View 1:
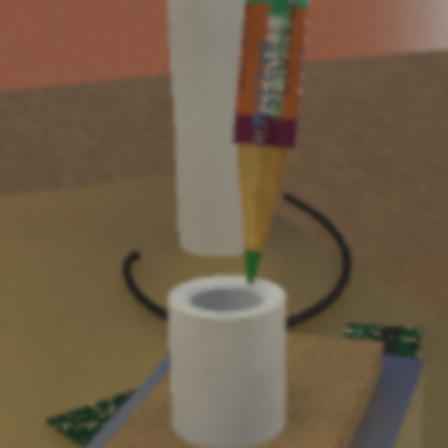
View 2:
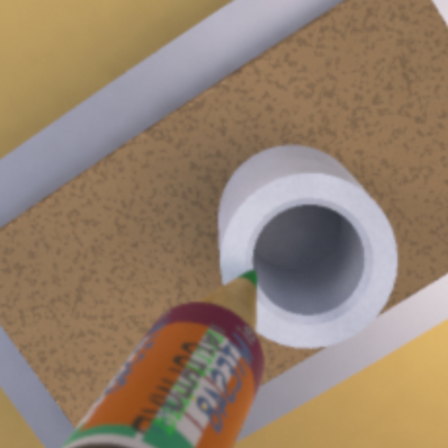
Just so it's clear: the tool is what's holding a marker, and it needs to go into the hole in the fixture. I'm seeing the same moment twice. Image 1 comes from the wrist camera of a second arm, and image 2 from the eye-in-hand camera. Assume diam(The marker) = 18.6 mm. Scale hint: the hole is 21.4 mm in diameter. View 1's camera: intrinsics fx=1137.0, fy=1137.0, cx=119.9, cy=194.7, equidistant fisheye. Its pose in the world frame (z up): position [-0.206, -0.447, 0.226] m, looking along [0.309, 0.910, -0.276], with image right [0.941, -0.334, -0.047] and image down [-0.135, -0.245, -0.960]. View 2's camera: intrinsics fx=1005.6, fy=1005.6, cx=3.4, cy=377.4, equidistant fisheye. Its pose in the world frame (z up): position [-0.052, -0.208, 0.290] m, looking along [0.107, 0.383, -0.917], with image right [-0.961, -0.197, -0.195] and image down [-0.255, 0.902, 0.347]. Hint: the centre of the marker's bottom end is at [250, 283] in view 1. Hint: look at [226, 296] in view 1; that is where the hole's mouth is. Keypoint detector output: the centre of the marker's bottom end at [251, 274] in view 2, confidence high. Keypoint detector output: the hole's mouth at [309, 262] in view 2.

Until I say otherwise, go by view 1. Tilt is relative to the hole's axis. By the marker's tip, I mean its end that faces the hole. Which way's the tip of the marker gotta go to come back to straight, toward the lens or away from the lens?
Away
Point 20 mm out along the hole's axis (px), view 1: [225, 229]
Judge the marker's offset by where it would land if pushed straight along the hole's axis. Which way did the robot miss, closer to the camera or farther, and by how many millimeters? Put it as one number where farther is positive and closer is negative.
+8.7 mm
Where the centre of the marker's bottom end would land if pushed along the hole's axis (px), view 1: [250, 284]
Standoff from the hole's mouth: 0.04 cm
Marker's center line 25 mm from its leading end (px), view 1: [258, 198]
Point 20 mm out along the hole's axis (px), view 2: [320, 291]
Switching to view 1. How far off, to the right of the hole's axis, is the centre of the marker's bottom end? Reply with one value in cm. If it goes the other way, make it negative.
0.69
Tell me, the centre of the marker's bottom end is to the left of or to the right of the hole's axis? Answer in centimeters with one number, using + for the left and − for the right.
-0.69
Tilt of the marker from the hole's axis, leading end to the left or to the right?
Left
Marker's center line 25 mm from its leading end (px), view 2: [224, 322]
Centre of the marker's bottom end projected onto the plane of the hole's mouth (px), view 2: [251, 273]
